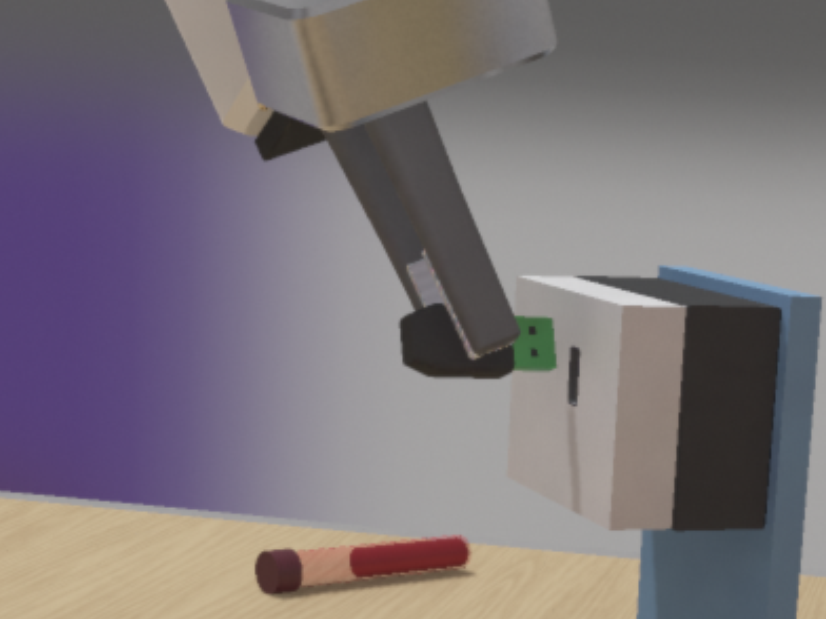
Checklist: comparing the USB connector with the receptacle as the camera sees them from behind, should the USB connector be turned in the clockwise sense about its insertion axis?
Yes
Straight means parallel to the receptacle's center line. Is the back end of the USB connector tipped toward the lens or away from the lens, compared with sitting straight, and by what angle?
Toward the lens, 5°
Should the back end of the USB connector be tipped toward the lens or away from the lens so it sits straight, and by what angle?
Away from the lens, 5°
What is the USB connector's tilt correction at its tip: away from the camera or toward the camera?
The tip needs 5° toward the camera.
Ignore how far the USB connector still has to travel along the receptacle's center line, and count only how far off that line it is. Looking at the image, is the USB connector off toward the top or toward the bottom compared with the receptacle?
It's off toward the top of the image.
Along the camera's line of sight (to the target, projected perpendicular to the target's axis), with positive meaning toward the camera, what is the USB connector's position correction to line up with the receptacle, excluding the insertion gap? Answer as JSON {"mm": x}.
{"mm": 4}
